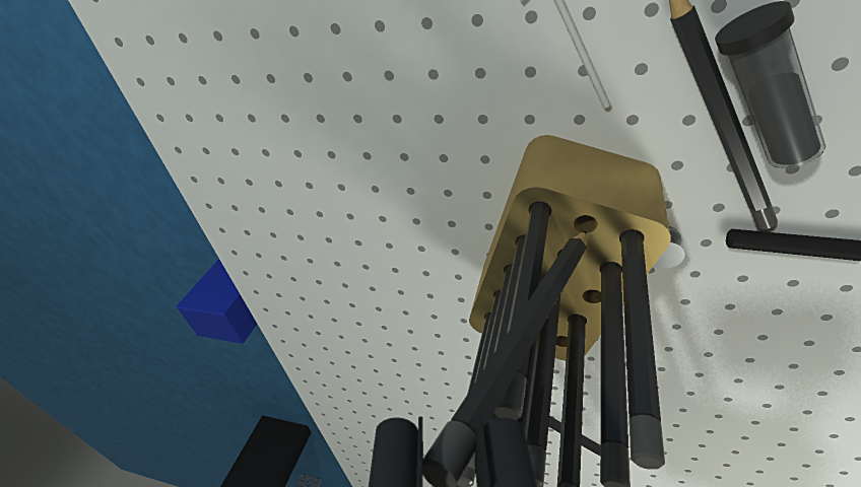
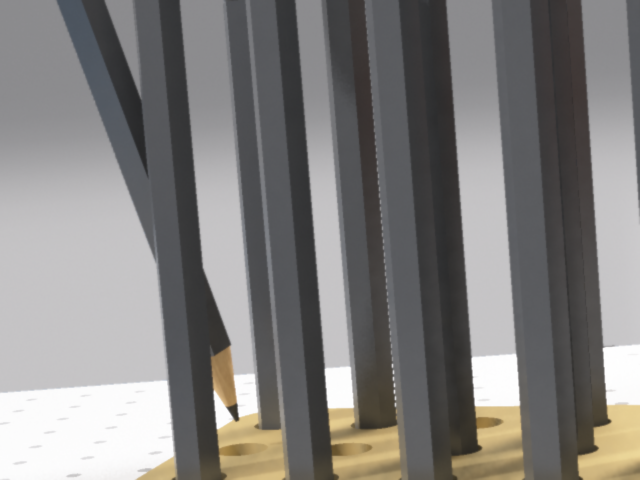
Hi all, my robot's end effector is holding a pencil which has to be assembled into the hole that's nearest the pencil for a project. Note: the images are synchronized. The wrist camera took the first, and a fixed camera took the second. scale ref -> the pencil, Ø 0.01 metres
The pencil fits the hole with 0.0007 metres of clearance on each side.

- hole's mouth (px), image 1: [585, 224]
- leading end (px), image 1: [585, 231]
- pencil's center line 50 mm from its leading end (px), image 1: [555, 281]
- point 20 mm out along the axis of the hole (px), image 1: [584, 250]
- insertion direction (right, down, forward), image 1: [0.27, -0.65, 0.71]
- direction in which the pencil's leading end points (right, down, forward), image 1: [0.50, -0.42, 0.75]
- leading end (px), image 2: [237, 420]
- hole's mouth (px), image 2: [241, 449]
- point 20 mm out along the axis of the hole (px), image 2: [233, 357]
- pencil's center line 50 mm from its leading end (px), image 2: [157, 208]
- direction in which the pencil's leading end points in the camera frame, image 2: [0.31, 0.90, 0.30]
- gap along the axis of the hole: 6.3 mm
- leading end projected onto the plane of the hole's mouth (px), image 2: [239, 449]
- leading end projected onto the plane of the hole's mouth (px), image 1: [585, 223]
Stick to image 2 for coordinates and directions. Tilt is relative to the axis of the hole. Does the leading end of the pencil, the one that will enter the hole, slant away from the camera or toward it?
away
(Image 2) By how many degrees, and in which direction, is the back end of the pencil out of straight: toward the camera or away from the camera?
12.2°, toward the camera
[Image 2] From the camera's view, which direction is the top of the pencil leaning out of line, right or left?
Left
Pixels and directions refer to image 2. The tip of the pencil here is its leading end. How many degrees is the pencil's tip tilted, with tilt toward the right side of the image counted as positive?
14.3°
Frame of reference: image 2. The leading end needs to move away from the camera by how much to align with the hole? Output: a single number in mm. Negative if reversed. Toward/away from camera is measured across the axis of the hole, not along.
-0.1
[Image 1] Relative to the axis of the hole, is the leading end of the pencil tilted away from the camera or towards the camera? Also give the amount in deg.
away, 14.1°
